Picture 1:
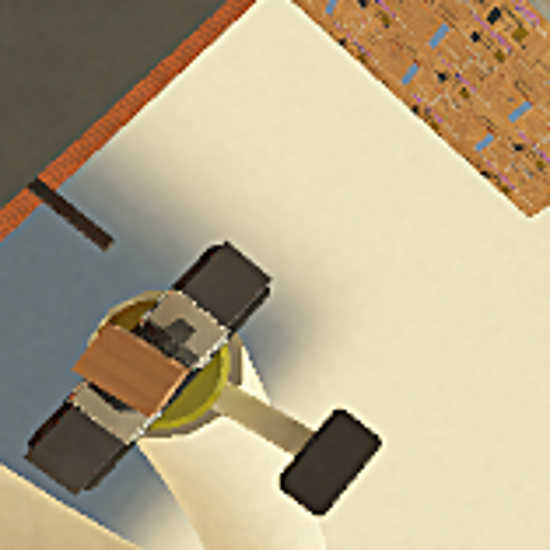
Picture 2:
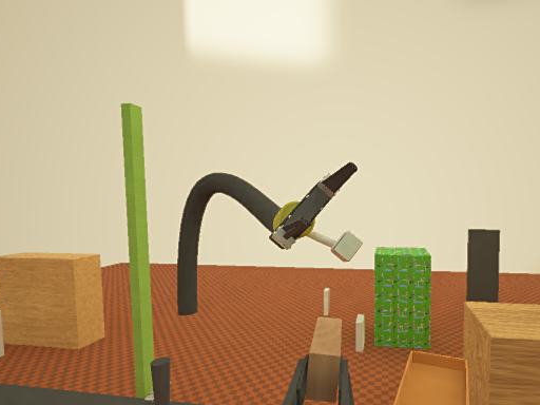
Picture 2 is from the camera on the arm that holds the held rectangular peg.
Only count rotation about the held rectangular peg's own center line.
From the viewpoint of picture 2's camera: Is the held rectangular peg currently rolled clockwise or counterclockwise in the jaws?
clockwise
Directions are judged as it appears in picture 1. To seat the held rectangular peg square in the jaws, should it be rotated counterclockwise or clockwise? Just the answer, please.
clockwise
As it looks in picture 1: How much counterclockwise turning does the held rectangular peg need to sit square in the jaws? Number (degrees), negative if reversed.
-6
